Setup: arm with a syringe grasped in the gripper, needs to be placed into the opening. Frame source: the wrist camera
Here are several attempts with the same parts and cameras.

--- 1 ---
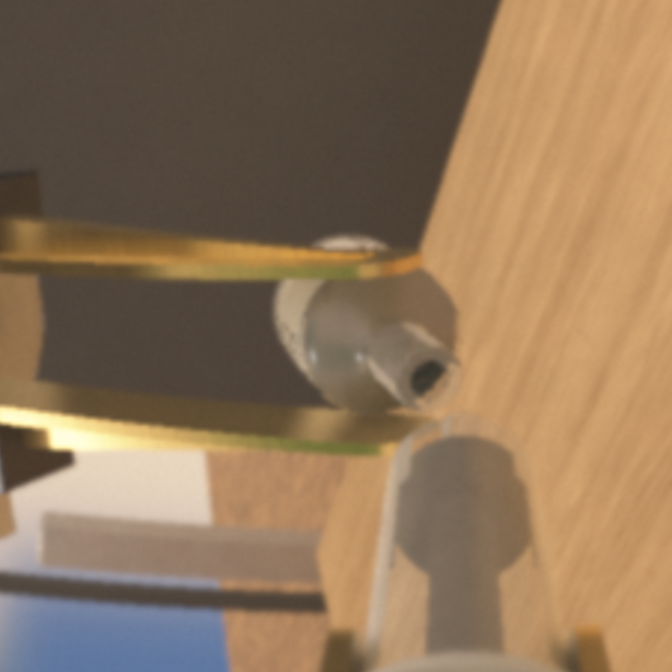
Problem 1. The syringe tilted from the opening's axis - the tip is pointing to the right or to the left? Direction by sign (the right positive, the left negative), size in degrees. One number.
+18
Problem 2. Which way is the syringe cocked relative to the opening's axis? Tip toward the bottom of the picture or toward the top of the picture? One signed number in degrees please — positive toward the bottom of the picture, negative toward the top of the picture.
-3
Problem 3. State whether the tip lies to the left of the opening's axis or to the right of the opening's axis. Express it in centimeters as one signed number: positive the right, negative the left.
-0.26
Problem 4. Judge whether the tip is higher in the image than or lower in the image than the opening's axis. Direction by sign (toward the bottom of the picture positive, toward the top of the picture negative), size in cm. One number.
+0.01
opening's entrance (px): x=430, y=380
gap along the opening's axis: 2.14 cm

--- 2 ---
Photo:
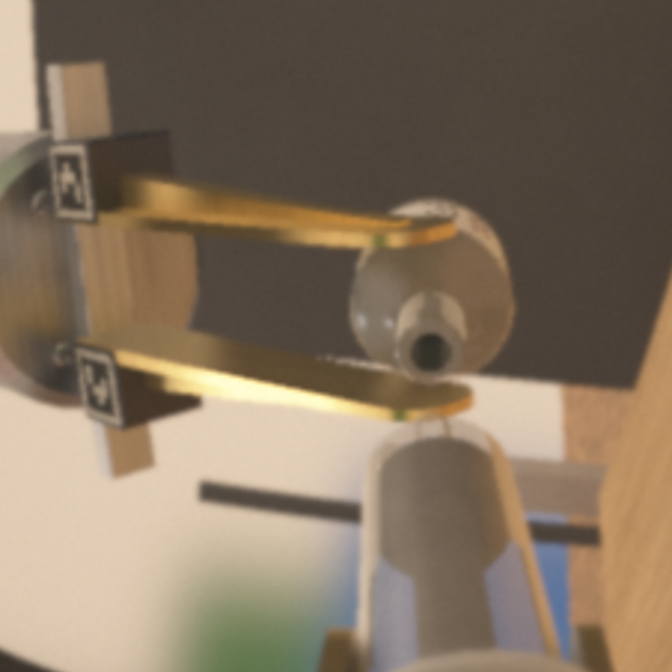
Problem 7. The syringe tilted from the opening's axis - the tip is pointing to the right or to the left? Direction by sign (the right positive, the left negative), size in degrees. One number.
-2
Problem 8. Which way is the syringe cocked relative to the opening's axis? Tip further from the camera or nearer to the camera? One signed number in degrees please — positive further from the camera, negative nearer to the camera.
0
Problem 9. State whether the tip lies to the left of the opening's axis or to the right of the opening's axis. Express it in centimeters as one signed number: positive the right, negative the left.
+0.03
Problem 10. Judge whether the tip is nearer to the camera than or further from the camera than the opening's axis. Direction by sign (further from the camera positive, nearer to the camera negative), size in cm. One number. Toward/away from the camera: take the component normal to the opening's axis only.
+0.27
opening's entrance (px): x=430, y=352
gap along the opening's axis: 2.34 cm

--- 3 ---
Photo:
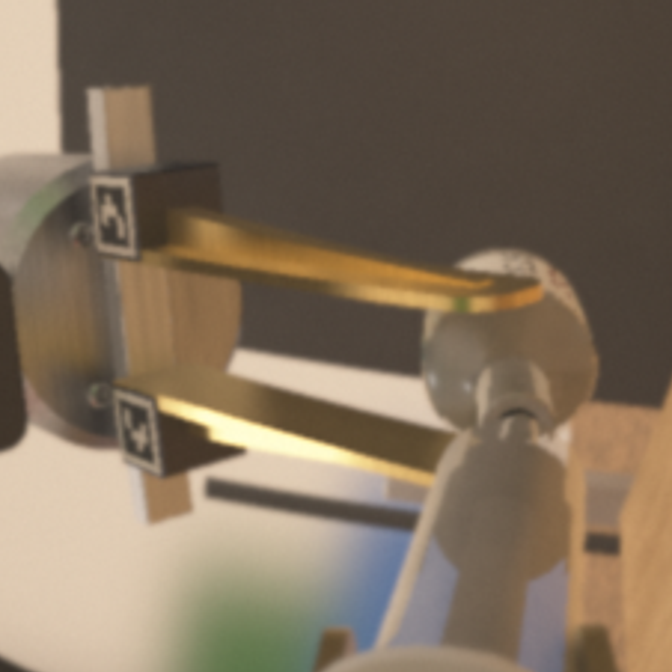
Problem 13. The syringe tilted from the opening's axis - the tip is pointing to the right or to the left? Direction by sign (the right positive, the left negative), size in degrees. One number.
+6
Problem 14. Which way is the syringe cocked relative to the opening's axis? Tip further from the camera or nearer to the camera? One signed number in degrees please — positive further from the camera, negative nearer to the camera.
+1
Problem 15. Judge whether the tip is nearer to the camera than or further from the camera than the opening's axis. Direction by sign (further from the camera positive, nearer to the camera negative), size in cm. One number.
-0.30
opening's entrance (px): x=517, y=428
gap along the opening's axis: 0.85 cm

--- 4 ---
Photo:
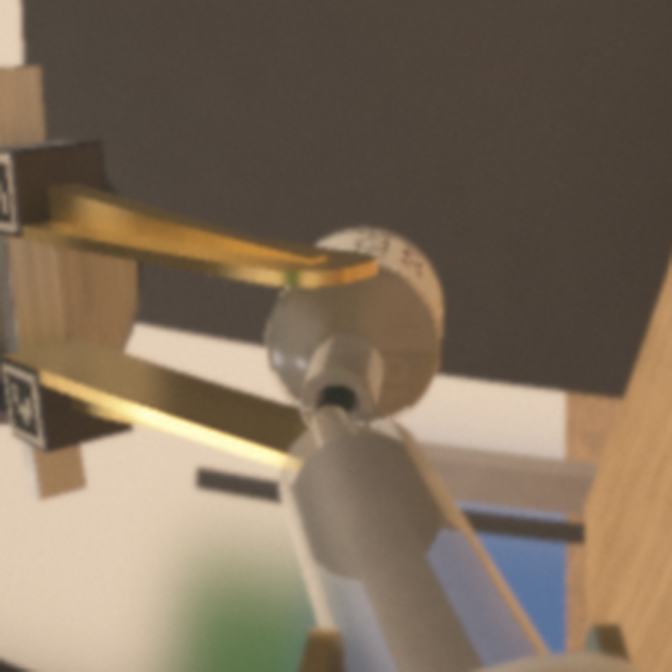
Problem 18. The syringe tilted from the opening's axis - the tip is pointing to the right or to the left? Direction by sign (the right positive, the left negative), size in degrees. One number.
-14
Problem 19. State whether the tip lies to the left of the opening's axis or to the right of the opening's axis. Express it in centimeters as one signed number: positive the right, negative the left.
-0.04
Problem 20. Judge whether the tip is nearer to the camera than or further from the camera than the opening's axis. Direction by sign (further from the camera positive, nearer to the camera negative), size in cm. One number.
-0.12
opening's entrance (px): x=337, y=405
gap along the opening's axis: 0.93 cm

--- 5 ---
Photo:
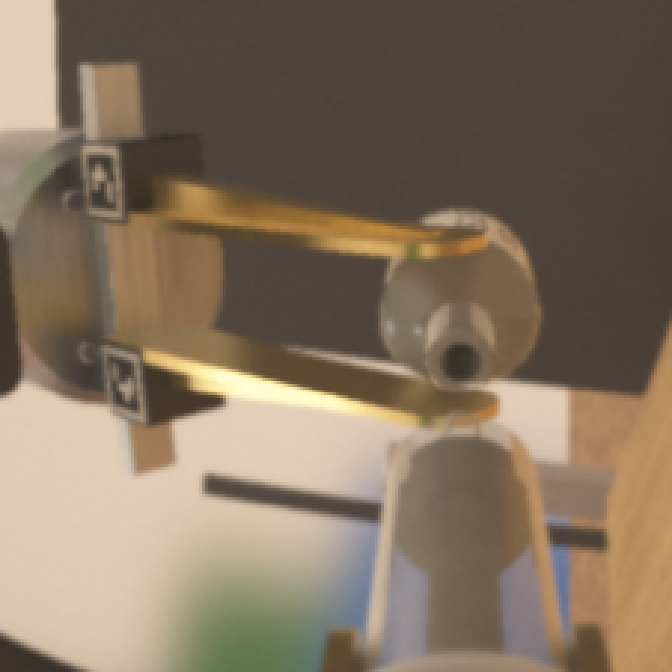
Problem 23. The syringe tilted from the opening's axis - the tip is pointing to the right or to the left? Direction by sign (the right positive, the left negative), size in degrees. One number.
0
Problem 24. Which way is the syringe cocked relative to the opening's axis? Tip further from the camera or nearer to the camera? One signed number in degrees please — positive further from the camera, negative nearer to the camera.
0
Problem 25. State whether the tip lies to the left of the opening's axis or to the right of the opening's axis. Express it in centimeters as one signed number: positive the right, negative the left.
0.00
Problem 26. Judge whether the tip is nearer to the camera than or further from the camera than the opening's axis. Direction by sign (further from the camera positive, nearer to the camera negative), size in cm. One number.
0.00
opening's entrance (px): x=460, y=362
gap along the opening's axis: 2.66 cm

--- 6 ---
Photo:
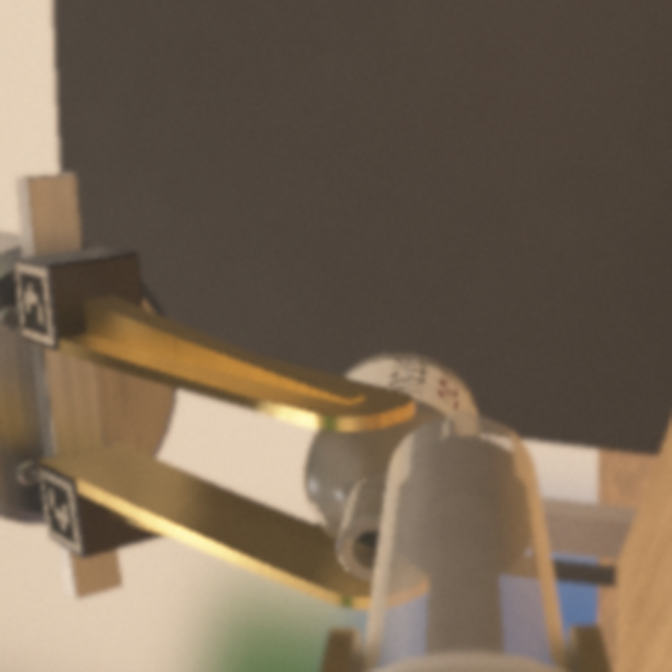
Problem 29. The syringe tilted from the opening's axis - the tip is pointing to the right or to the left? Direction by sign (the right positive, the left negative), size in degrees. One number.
-2
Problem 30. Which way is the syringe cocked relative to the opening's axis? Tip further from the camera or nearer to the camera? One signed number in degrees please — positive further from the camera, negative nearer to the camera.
-1
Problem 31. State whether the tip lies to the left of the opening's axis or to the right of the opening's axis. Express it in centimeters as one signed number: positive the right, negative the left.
+0.87
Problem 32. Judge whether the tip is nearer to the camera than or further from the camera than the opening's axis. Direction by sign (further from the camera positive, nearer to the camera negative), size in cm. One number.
-2.13
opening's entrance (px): x=374, y=550
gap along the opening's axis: 0.44 cm

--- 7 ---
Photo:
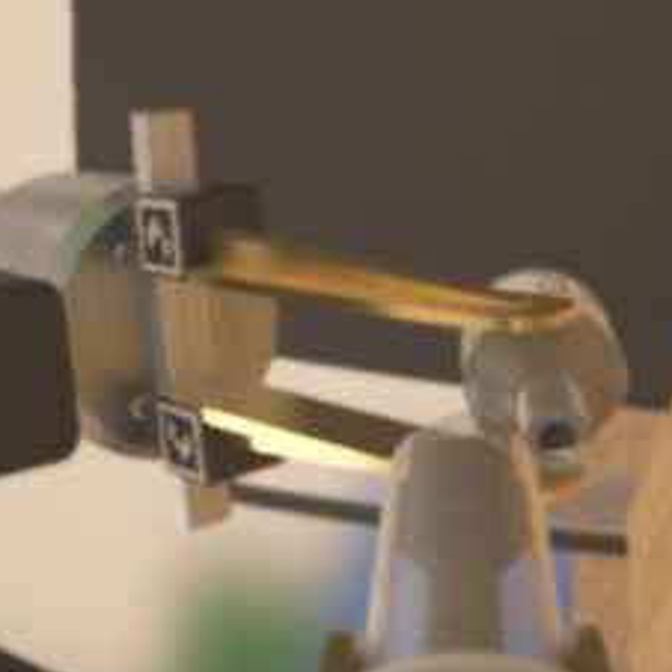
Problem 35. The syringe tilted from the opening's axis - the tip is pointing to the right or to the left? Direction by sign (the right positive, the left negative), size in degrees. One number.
0
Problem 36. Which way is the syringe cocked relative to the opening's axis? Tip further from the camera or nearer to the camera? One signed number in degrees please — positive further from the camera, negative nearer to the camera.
0
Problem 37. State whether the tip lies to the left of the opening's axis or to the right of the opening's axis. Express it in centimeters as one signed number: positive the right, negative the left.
-1.24
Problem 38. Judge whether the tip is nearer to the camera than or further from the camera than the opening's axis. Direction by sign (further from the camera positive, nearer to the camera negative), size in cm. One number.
-1.14
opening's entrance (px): x=557, y=440
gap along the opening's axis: 1.91 cm

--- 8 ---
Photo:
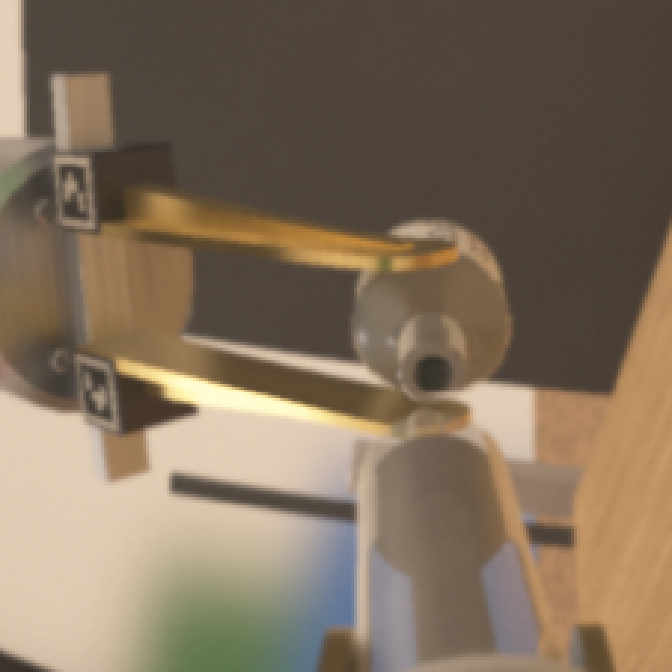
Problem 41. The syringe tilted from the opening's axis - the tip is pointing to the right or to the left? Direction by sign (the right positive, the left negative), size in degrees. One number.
-2
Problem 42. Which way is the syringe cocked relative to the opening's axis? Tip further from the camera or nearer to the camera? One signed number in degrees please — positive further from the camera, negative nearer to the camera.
0
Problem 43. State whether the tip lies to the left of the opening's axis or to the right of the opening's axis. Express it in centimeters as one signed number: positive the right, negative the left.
-0.11
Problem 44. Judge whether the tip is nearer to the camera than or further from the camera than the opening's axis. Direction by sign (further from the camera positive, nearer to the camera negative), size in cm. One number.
-0.29
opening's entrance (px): x=433, y=374
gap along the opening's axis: 2.84 cm
